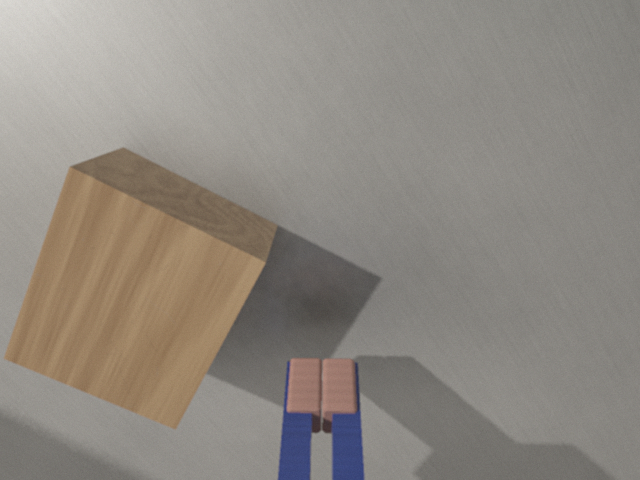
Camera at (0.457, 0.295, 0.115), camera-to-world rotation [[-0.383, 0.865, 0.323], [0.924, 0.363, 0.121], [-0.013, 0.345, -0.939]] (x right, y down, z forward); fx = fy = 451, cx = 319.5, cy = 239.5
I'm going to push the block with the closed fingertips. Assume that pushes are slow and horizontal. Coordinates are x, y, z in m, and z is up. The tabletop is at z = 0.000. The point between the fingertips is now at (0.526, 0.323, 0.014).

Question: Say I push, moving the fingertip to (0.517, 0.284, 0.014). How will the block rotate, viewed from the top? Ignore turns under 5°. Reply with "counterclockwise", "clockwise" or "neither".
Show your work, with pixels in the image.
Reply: The push goes from (322, 370) to (194, 291).
In the image, it goes mostly left.
The center of mass is at (149, 287).
The push's line passes above the center of mass.
Pushing left, above the center of mass, turns it counterclockwise.
Answer: counterclockwise
